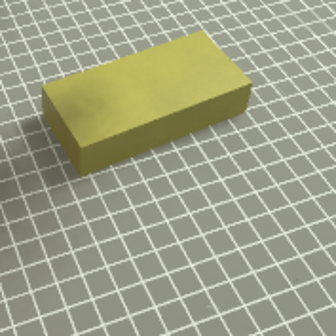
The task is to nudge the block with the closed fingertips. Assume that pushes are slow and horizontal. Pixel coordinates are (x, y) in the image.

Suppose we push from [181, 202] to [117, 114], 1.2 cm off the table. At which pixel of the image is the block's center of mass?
[145, 99]

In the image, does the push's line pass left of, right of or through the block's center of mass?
Left of it

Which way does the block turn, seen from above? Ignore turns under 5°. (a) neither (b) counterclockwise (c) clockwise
c
